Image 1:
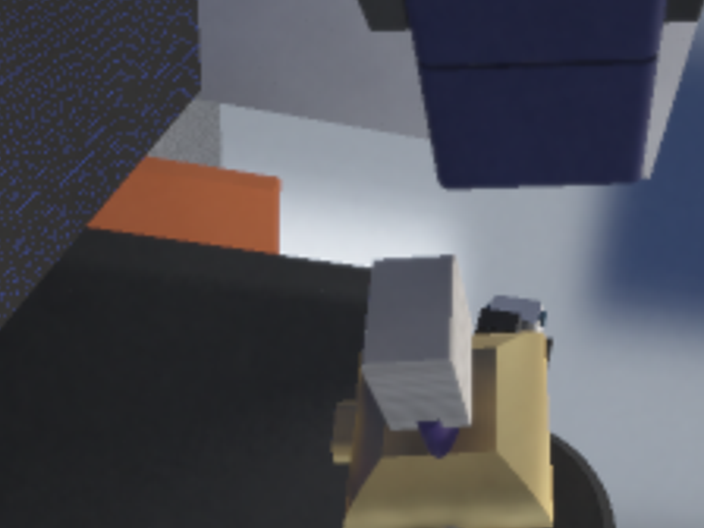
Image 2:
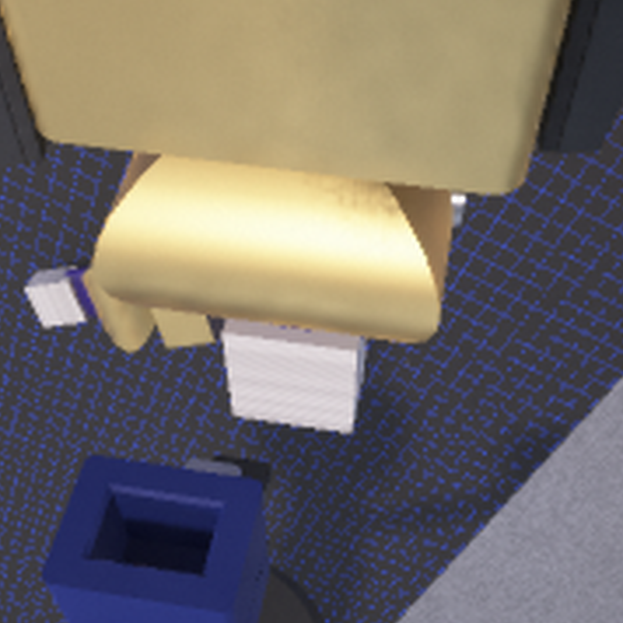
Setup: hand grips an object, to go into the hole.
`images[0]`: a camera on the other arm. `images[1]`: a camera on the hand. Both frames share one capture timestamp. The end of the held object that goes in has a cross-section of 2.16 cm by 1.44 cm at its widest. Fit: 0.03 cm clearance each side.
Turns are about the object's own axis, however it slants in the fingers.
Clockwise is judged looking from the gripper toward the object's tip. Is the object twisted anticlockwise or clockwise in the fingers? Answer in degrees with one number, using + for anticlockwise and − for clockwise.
-12.5
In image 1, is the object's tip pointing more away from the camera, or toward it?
toward
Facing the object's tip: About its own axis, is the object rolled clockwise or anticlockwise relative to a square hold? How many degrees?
anticlockwise, 12.5°
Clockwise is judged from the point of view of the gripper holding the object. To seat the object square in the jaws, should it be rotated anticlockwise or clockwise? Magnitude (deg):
anticlockwise, 12.5°
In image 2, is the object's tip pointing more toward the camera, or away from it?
away
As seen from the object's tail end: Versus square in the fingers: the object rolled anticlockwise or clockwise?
clockwise
